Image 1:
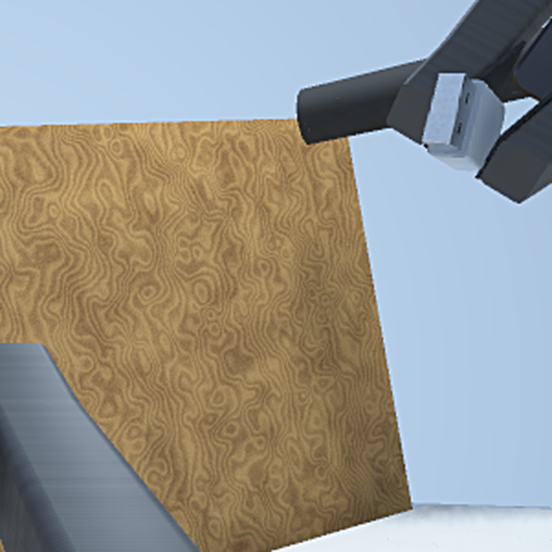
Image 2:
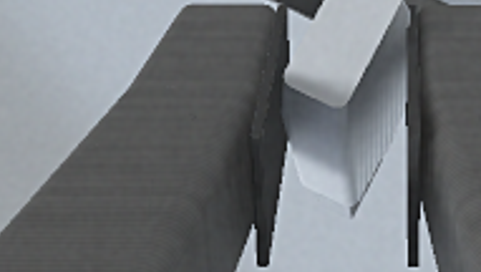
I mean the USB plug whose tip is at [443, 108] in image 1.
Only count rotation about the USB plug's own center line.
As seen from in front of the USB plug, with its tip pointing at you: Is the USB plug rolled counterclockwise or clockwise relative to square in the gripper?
counterclockwise
